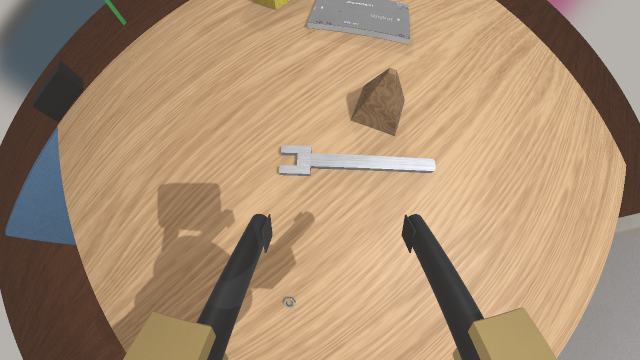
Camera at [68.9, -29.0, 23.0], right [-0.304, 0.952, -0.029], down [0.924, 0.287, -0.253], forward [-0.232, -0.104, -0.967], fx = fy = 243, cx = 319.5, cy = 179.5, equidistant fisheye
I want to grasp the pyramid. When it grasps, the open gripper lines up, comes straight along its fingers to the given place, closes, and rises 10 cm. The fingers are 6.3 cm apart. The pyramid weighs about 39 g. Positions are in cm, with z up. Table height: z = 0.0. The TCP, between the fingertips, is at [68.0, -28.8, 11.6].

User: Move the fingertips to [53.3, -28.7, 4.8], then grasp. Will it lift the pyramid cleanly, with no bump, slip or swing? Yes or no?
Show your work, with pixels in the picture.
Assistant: Open fingertips: [345, 76] and [409, 79]
Their height above the table: 4.8 cm
Way in: clear.
The fingers overlap it by 2.2 cm from their tips.
Width at the pads: 2.1 cm
Once gripped, the pads press on it about 25° from head-on.
Weight: about 39 g
Center of mass: [382, 100]
The pads can hold that.
Answer: Yes
